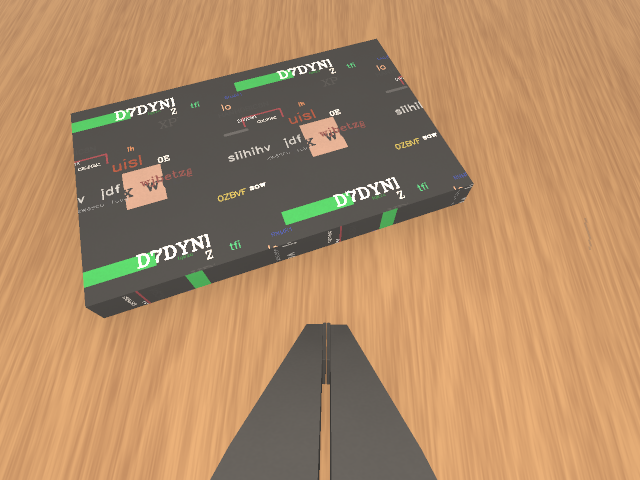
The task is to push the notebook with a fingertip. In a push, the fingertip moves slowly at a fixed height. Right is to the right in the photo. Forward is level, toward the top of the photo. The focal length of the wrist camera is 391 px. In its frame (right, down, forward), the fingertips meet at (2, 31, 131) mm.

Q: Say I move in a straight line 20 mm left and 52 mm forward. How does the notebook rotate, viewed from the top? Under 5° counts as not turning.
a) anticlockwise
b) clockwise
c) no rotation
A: c

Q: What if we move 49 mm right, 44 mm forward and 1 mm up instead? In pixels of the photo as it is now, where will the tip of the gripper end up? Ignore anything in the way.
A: (454, 218)
